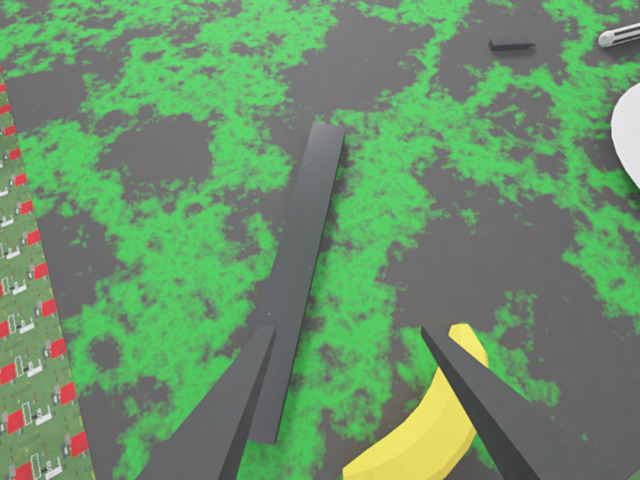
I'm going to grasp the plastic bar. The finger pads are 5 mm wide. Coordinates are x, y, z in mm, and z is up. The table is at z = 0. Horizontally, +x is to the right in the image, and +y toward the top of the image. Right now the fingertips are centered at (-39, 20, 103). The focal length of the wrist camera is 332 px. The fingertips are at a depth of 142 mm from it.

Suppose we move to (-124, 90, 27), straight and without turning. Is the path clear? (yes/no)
yes

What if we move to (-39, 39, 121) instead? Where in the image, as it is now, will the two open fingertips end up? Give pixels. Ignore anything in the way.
(272, 274) and (426, 273)

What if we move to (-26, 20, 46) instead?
(311, 348) and (418, 347)
